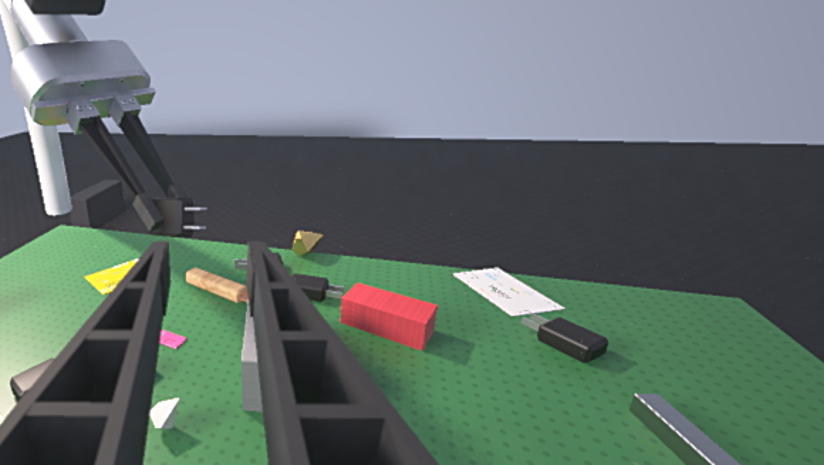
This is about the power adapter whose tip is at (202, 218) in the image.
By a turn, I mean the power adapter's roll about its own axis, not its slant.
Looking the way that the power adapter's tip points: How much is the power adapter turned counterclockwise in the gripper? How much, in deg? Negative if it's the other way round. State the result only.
17
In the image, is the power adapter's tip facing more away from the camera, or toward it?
toward
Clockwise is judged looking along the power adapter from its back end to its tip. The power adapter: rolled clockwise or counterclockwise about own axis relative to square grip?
counterclockwise
